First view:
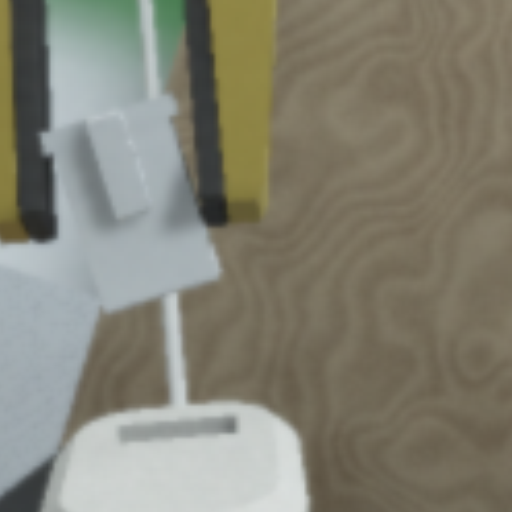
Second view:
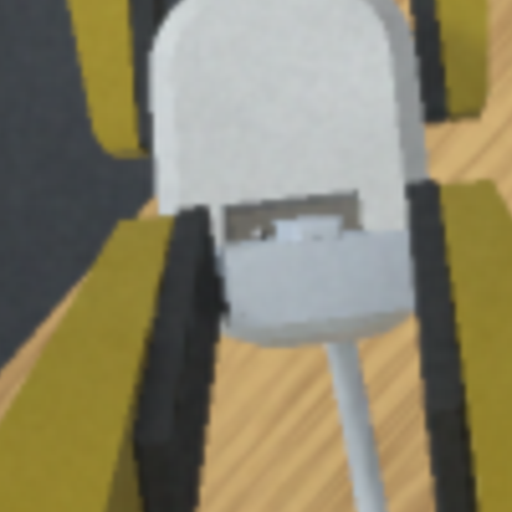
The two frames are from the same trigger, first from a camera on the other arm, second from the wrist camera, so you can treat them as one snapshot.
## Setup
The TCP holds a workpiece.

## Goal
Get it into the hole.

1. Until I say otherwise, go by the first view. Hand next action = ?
Swing the workpiece's rear end 11.8 degrees right and 8.1 degrees closer to the camera, pivoting on its tip. Move the workpiece 4.0 mm closer to the camera. Then push it straight in.
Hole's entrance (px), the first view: (176, 429)
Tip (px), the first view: (164, 293)
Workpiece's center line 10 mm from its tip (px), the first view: (131, 191)
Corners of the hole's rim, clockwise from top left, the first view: (117, 425), (237, 414), (238, 432), (113, 444)
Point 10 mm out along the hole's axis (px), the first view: (165, 325)
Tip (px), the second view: (285, 268)
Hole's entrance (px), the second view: (292, 227)
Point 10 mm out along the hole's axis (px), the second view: (282, 216)
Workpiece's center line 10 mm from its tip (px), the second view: (306, 274)
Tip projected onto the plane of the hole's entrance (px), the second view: (298, 278)
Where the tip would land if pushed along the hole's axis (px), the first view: (176, 414)
